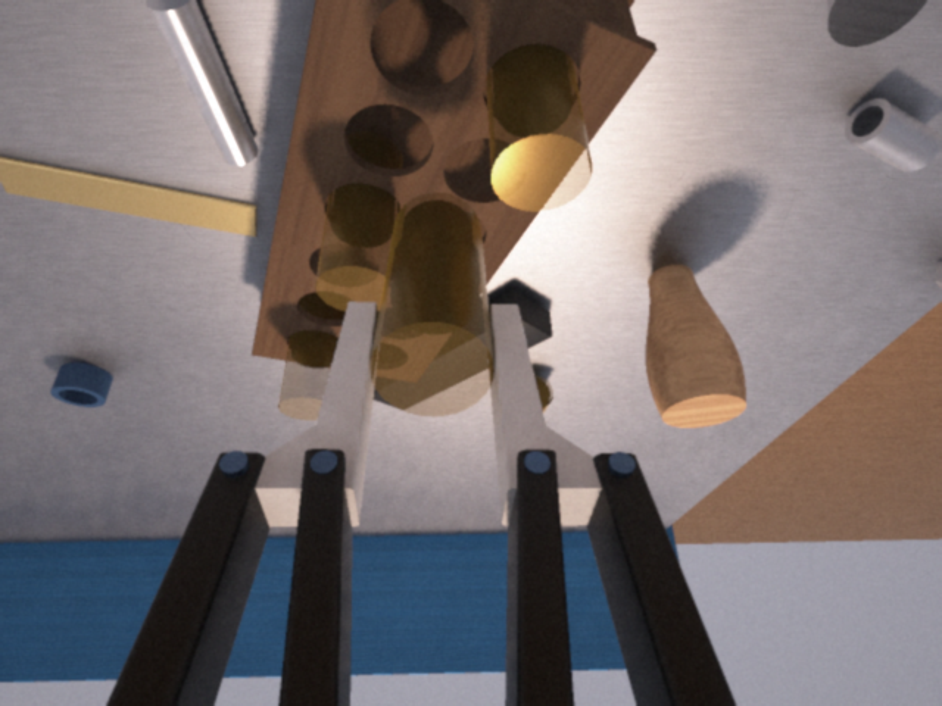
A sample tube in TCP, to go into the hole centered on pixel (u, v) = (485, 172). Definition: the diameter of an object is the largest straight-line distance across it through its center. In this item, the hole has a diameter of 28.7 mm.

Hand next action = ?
Tilt the sample tube's rear end 21 degrees to the far side, pivoting on its leading end. Move the sample tube 15.6 mm right and 6.7 mm to the far side. Then guide it straight in.
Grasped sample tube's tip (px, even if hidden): (437, 232)
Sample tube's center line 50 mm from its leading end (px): (433, 330)
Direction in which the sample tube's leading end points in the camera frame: [-0.02, -0.61, 0.79]
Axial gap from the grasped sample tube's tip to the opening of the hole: 33.0 mm
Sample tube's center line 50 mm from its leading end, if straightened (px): (435, 378)
